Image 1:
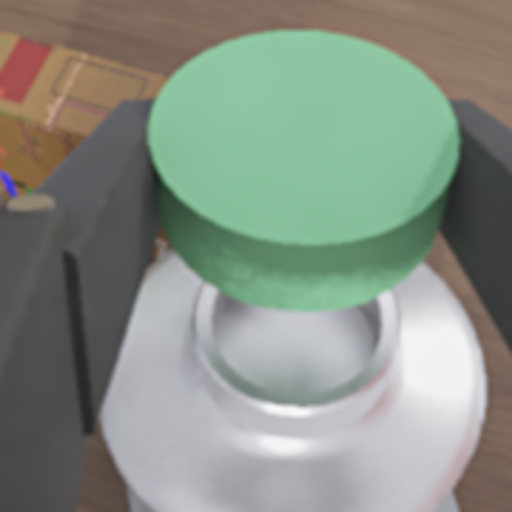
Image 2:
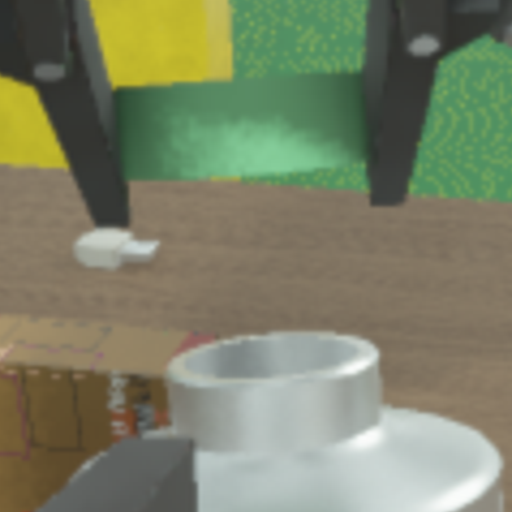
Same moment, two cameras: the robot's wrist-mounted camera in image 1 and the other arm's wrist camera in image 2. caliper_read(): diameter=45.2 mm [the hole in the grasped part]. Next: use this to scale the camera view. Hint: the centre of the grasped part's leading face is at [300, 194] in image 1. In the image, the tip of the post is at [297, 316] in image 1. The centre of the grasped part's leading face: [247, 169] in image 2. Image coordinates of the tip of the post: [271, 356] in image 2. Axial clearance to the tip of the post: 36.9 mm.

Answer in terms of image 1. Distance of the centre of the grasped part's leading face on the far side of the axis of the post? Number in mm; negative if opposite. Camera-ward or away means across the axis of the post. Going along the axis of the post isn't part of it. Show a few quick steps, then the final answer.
Image 1: leading end at [300, 194], post at [297, 316]
Image 2: leading end at [247, 169], post at [271, 356]
Let g be the gap along the axis, d the offset away from image 1's camera, and s the offset to the right in image 1
s ≈ -1.2 mm
In image 1 it looks 20.4 mm out along the axis: 0.51 g + 0.86 d + 0.01 s = 20.4
In image 2 it looks 36.4 mm out along the axis: 0.97 g + 0.23 d - 0.02 s = 36.4
Solving: g = 37.1 mm, d = 1.7 mm
Answer: 1.7

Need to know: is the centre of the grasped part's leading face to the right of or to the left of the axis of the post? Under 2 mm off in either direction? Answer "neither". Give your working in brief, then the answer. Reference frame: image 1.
Leading end at [300, 194], post at [297, 316]
Gap along the axis ≈ 36.9 mm
Pushed straight on, it lands at [292, 307]
Its miss has a component of 5.9 px left
Scale that way ≈ 4.84 px/mm
Offset = 5.9 / 4.84 = 1.2 mm
Answer: neither

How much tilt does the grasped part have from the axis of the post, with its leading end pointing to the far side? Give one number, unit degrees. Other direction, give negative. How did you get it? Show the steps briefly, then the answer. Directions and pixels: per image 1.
Leading end at [300, 194]
10 mm back along its center line: [303, 153]
If it were straight, that would be at [303, 155]
The difference has a component of 2.3 px to the far side
At about 4.62 px/mm, that's 2.3 / 4.62 = 0.5 mm
Its tail end leans asin(0.5 / 10) = 3° that way, so its leading end points to the near side
Answer: -3
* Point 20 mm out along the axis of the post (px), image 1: [302, 261]
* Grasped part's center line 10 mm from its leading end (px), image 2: [241, 115]
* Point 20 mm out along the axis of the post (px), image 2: [261, 257]
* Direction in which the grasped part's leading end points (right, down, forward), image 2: [0.07, 0.94, 0.33]
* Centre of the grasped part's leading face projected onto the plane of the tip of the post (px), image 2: [266, 354]
